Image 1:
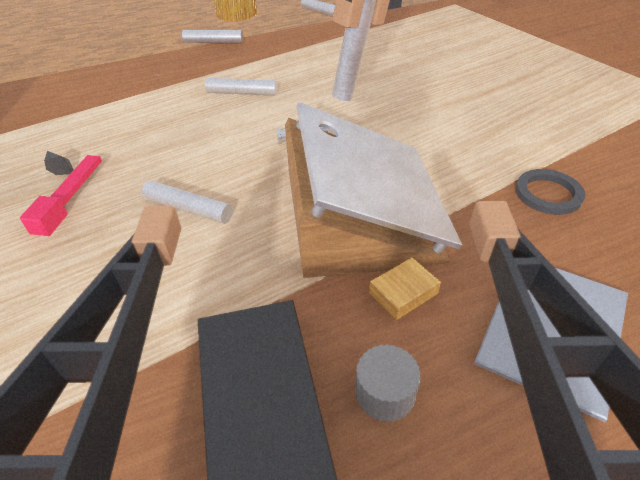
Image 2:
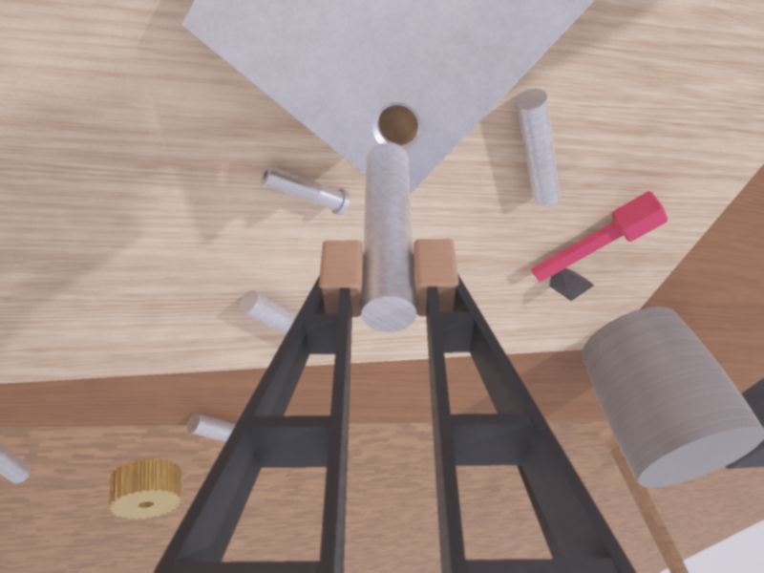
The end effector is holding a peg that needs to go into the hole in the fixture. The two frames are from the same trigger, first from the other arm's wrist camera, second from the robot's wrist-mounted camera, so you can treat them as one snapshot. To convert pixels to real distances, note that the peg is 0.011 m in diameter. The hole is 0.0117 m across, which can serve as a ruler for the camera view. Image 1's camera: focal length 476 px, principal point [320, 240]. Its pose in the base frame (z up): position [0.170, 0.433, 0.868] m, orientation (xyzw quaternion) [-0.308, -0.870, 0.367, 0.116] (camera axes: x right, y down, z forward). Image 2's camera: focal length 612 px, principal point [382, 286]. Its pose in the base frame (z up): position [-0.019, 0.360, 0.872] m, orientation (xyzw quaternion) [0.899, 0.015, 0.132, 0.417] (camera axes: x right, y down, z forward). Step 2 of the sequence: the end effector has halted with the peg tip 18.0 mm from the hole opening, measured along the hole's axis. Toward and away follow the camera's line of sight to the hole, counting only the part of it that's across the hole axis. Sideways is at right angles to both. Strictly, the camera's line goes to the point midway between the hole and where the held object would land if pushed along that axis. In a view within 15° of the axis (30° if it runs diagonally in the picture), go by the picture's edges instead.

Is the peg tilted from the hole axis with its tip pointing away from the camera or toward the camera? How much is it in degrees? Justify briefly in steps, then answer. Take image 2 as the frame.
Tip at [386, 160]
50 mm back along its center line: [388, 303]
If it were straight, that would be at [347, 256]
The difference has a component of 32.6 px away from the camera
At about 4.2 px/mm, that's 32.6 / 4.2 = 7.8 mm
Its rear end leans asin(7.8 / 50) = 9° that way, so its tip points toward the camera
So: 9° toward
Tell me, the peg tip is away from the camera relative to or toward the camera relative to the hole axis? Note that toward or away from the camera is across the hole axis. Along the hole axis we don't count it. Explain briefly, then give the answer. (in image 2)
Image 2: tip at [386, 160], hole at [397, 127]
Image 1: tip at [342, 96], hole at [329, 128]
Let g be the gap along the axis, d the offset away from image 2's camera, and s the offset to the right in image 2
s ≈ 1.0 mm
In image 2 it looks 8.8 mm out along the axis: 0.34 g + 0.94 d - 0.01 s = 8.8
In image 1 it looks 17.0 mm out along the axis: 0.91 g + 0.31 d - 0.26 s = 17.0
Solving: g = 18.0 mm, d = 2.9 mm
So: Away
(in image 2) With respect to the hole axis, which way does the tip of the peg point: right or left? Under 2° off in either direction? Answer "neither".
Left
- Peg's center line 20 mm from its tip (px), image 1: [351, 56]
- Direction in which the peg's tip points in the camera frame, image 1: [-0.18, 0.77, 0.61]
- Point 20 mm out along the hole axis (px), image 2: [386, 152]
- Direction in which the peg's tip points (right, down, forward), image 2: [0.00, -0.72, 0.69]
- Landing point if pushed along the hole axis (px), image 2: [396, 137]
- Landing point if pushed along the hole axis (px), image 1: [326, 125]
